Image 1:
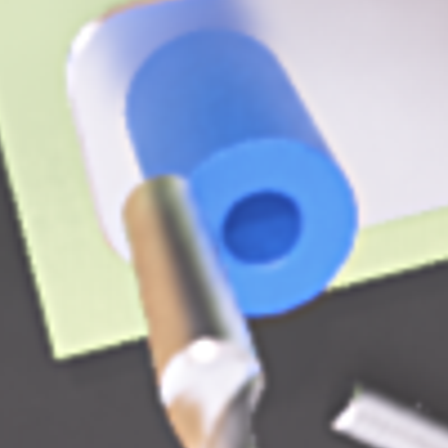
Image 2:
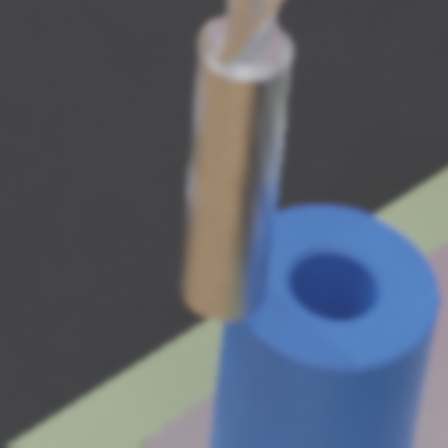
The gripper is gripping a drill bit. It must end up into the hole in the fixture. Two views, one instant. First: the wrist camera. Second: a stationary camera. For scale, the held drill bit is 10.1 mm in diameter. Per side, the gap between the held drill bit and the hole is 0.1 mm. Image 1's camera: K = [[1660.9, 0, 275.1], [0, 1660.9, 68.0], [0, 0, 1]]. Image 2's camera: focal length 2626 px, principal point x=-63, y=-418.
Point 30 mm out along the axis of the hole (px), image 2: x=364, y=95
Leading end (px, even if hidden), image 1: x=161, y=208
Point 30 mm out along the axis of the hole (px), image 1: x=321, y=361
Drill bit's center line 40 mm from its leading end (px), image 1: x=214, y=391
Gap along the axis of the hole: 0 mm
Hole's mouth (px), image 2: x=334, y=283
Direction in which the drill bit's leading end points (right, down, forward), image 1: [-0.19, -0.38, 0.91]
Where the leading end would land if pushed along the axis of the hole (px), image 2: x=222, y=293
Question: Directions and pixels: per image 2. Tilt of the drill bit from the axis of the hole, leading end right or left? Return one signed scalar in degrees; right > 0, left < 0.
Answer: 1
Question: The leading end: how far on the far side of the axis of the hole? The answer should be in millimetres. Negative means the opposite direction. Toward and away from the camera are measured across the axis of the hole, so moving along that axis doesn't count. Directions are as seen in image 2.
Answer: -5
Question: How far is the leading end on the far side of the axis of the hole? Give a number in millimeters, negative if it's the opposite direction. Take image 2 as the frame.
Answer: -5
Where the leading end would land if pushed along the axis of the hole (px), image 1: x=161, y=207
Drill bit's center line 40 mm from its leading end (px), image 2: x=245, y=38
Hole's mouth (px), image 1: x=263, y=230
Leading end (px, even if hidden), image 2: x=222, y=292
